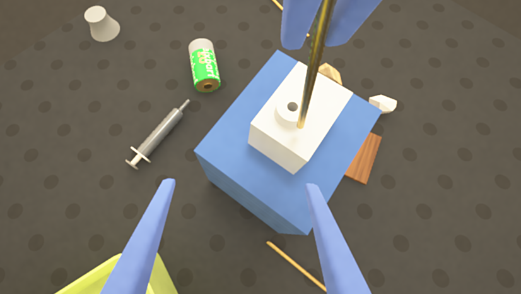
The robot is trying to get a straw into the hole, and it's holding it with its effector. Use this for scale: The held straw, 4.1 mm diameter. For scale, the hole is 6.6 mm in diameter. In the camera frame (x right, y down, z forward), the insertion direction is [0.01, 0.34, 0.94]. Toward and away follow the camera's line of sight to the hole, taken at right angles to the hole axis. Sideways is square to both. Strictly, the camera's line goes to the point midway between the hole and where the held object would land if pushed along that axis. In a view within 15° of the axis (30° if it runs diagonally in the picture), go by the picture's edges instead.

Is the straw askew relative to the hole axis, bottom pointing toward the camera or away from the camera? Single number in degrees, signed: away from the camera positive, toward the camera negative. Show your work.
If it were straight, the straw would be seen about 27° from end-on
It's seen about 22° from end-on
Its top leans 27 - 22 = 5° toward the camera, so its bottom points away from the camera
Answer: +5
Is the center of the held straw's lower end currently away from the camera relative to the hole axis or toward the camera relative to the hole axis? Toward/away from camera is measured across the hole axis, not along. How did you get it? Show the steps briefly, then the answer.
Bottom at (300,125), hole at (292,106)
Gap along the axis ≈ 2.1 mm
Pushed straight in, it lands at (299,127)
Its miss has a component of 15.3 px toward the camera
Scale that way ≈ 1.58 px/mm
Offset = 15.3 / 1.58 = 9.7 mm
Answer: Toward
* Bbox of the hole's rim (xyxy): [286, 101, 298, 111]
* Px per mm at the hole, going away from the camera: 1.5
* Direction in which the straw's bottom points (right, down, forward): [0.17, 0.33, 0.93]
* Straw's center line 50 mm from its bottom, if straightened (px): (334,72)
